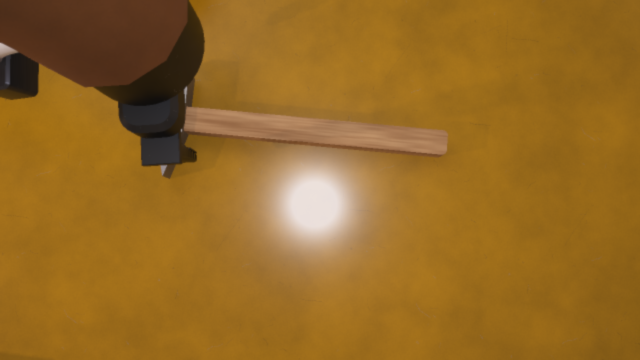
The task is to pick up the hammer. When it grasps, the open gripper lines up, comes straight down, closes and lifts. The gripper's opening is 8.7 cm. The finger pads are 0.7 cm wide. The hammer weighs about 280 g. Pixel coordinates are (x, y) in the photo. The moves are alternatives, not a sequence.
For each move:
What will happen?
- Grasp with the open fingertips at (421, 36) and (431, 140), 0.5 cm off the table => A finger hits the hammer on the way in.
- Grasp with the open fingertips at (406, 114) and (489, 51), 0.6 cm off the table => The fingers miss it, and close on air.
